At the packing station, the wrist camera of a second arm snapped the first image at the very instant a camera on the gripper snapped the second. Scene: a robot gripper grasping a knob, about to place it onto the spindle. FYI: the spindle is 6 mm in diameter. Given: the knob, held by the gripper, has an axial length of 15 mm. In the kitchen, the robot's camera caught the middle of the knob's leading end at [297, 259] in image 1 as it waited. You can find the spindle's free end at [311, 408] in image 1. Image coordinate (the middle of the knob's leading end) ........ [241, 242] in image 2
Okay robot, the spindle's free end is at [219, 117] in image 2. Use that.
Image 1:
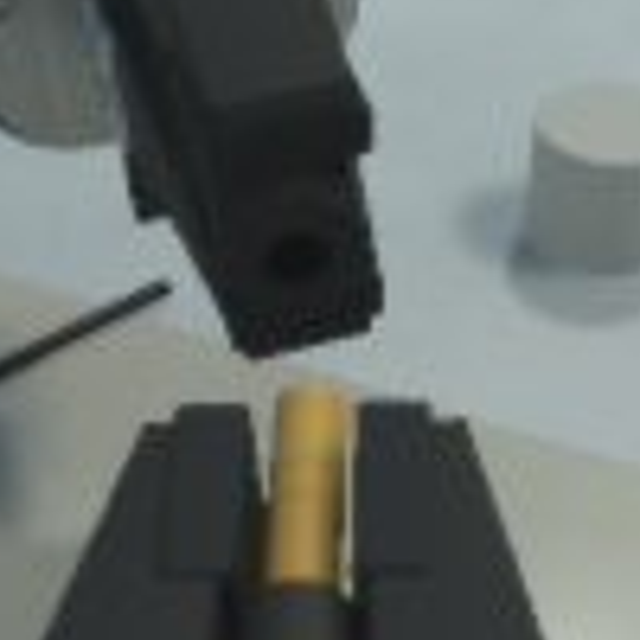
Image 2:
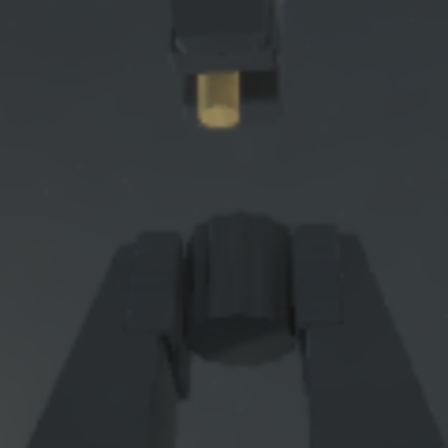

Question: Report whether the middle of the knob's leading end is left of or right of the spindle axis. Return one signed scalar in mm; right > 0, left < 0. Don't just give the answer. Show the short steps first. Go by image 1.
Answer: Leading end at [297, 259], spindle at [311, 408]
Gap along the axis ≈ 22.2 mm
Pushed straight on, it lands at [284, 437]
Its miss has a component of 25.3 px left
Scale that way ≈ 12.16 px/mm
Offset = 25.3 / 12.16 = 2.1 mm
Answer: -2.1
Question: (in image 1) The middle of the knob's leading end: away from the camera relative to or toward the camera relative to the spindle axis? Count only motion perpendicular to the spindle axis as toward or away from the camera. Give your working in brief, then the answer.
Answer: Image 1: leading end at [297, 259], spindle at [311, 408]
Image 2: leading end at [241, 242], spindle at [219, 117]
Let g be the gap along the axis, d the offset away from image 1's camera, and s the offset to the right in image 1
s ≈ -2.1 mm
In image 1 it looks 13.6 mm out along the axis: 0.73 g - 0.69 d - 0.01 s = 13.6
In image 2 it looks 3.1 mm across the axis (right is positive): 0.97 d + 0.24 s = 3.1
Solving: g = 22.1 mm, d = 3.7 mm
Answer: Away
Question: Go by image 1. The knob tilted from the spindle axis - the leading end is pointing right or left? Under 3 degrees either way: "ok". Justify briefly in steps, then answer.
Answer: Leading end at [297, 259]
10 mm back along its center line: [286, 191]
If it were straight, that would be at [302, 191]
The difference has a component of 15.8 px left
At about 10.31 px/mm, that's 15.8 / 10.31 = 1.5 mm
Its tail end leans asin(1.5 / 10) = 9° that way, so its leading end points right
Answer: Right
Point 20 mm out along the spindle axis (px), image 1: [320, 247]
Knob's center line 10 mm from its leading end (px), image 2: [240, 305]
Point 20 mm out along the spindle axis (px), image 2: [219, 237]
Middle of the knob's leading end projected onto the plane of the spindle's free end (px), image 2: [240, 107]
